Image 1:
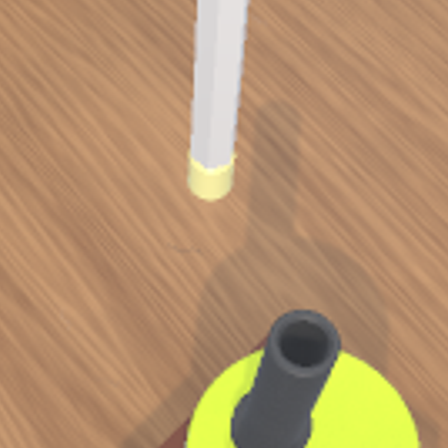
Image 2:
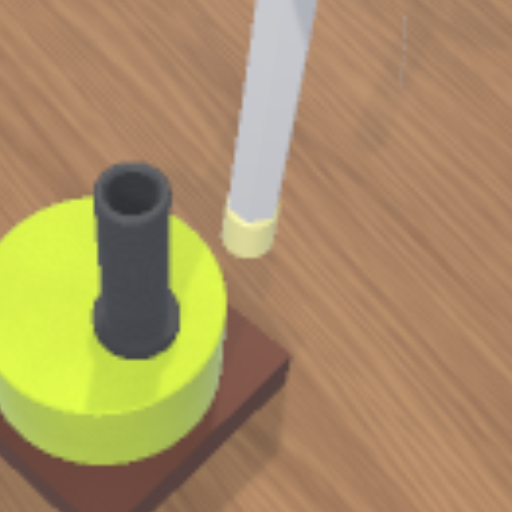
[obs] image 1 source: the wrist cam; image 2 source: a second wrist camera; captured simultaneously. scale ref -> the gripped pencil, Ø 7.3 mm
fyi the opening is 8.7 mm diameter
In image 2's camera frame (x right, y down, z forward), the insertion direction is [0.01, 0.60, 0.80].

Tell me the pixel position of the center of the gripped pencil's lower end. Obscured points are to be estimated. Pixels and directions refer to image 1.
(209, 184)
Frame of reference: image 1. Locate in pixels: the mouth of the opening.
(305, 341)
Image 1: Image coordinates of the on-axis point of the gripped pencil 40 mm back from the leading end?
(222, 19)
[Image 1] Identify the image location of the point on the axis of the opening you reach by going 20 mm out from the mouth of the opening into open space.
(326, 286)
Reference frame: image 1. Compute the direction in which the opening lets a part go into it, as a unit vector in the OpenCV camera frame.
[0.01, 0.60, 0.80]
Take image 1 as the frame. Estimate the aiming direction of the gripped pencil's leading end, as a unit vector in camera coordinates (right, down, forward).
[0.05, 0.60, 0.80]
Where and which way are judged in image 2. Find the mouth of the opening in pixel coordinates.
(132, 191)
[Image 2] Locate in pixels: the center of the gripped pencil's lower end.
(246, 240)
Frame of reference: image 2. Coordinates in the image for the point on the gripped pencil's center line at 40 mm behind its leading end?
(279, 50)
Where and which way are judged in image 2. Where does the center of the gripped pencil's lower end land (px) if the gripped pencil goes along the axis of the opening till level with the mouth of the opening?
(240, 301)
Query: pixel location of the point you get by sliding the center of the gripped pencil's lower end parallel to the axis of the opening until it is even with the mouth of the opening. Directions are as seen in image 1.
(201, 237)
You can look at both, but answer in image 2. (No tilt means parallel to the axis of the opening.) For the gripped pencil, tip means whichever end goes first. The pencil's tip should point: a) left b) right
b
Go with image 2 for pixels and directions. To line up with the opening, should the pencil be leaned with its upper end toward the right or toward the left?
Its upper end should be leaned toward the left.
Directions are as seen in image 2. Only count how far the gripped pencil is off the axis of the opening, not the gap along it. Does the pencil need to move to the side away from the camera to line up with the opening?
Yes
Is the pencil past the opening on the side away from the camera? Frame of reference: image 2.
No
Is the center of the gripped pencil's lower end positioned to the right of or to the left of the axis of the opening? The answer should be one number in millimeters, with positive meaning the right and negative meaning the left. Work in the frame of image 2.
18
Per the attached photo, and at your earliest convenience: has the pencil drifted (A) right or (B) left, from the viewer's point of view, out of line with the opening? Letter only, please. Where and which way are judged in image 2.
A
